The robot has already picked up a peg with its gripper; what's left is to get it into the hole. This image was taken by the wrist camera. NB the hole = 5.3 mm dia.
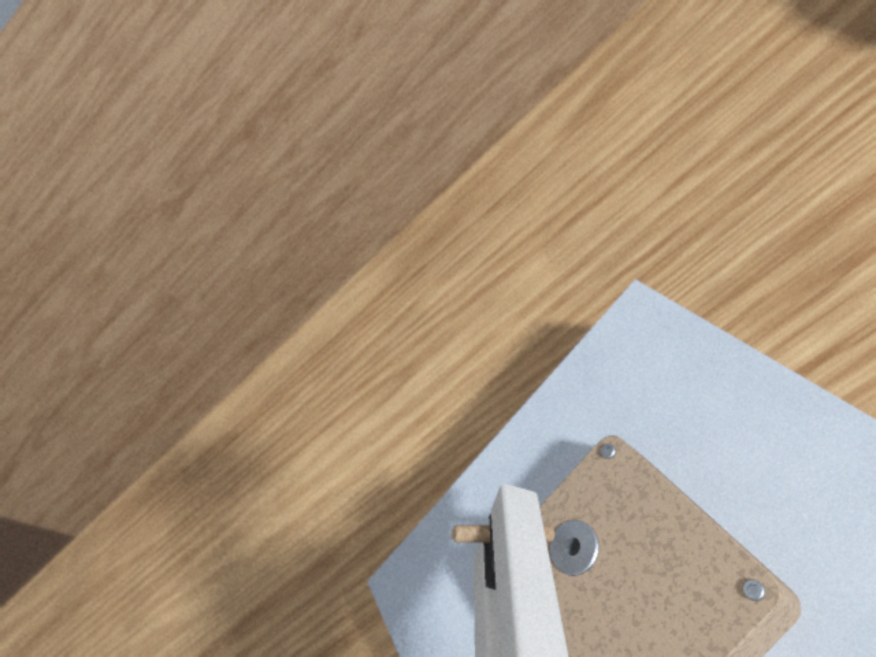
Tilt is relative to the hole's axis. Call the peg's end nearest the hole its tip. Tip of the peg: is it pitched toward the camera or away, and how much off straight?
Toward, 16°
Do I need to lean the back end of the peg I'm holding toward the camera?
Yes.
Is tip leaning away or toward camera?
toward
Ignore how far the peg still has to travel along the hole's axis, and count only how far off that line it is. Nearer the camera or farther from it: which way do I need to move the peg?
Nearer the camera.
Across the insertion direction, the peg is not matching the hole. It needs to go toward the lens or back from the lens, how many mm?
Toward the lens, 6.4 mm.
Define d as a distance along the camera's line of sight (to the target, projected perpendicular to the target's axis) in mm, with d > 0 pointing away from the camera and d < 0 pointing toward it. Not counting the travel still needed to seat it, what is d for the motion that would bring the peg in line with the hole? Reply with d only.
-6.4
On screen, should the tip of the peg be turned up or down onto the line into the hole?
down
